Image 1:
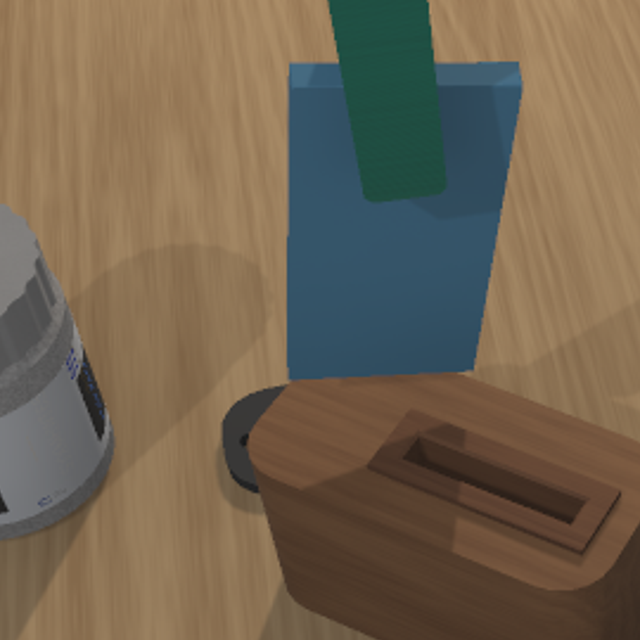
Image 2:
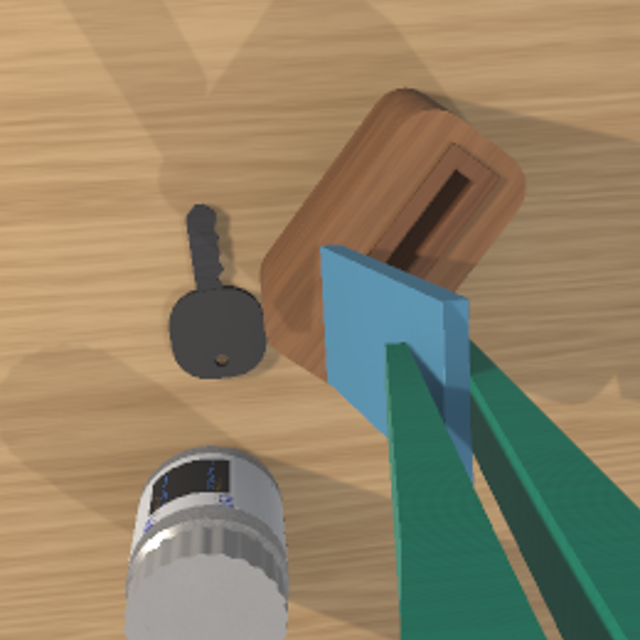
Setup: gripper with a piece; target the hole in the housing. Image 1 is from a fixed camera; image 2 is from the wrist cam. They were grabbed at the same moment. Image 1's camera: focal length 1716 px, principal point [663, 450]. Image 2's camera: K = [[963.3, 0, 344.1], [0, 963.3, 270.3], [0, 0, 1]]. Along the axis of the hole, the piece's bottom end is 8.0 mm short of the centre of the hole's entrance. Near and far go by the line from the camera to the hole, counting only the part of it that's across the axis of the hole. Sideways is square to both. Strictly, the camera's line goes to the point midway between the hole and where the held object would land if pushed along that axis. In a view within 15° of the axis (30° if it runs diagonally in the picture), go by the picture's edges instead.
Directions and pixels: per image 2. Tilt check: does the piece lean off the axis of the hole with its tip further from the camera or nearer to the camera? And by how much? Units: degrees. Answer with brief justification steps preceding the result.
Tip at [333, 313]
50 mm back along its center line: [405, 362]
If it were straight, that would be at [359, 405]
The difference has a component of 16.0 px nearer to the camera
At about 4.83 px/mm, that's 16.0 / 4.83 = 3.3 mm
Its back end leans asin(3.3 / 50) = 4° that way, so its tip points further from the camera
So: Further, 4°

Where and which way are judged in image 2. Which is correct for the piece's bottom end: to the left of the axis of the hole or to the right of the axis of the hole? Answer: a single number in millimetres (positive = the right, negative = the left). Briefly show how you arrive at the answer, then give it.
Tip at [333, 313], hole at [423, 232]
Gap along the axis ≈ 8.0 mm
Pushed straight in, it lands at [329, 302]
Its miss has a component of 113.7 px to the left
Scale that way ≈ 4.11 px/mm
Offset = 113.7 / 4.11 = 27.7 mm
So: -27.7

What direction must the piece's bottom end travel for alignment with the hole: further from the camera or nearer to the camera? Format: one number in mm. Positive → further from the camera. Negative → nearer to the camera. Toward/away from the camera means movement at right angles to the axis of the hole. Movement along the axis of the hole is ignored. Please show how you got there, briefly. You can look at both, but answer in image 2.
Image 2: tip at [333, 313], hole at [423, 232]
Image 1: tip at [380, 365], hole at [493, 477]
Let g be the gap along the axis, d the offset away from image 2's camera, and s the offset to the right in image 2
s ≈ -27.7 mm
In image 2 it looks 3.4 mm out along the axis: 0.33 g + 0.93 d + 0.17 s = 3.4
In image 1 it looks 22.2 mm out along the axis: 0.63 g - 0.34 d - 0.69 s = 22.2
Solving: g = 8.1 mm, d = 5.9 mm
So: -5.9

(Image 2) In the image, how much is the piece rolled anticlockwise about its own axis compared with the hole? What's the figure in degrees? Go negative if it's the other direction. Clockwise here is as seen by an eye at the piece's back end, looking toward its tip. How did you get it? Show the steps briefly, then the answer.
Across its tip, its midline runs from [329, 245] to [336, 380]
Matched to the hole, that would run from [370, 255] to [295, 371]
So it's rolled about 37° anticlockwise
So: 37

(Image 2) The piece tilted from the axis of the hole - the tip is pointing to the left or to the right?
Left

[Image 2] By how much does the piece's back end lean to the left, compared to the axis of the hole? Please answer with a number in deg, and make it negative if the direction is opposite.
-13
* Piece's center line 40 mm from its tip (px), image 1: [393, 226]
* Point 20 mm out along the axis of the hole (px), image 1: [484, 402]
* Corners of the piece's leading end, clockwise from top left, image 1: [286, 358], [470, 350], [473, 371], [288, 381]
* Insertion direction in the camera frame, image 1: [-0.01, 0.64, 0.77]
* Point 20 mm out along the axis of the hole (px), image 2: [439, 256]
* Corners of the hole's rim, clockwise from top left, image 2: [456, 170], [474, 183], [390, 293], [372, 281]
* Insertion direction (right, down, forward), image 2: [-0.11, -0.30, 0.95]
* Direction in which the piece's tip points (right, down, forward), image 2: [-0.28, -0.14, 0.95]
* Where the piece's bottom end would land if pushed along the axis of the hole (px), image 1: [386, 394]

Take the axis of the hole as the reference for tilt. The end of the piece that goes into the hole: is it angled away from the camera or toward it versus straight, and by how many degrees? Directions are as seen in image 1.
Away from the camera, 10°

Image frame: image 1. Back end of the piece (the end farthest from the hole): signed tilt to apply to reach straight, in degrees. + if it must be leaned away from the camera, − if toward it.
10°
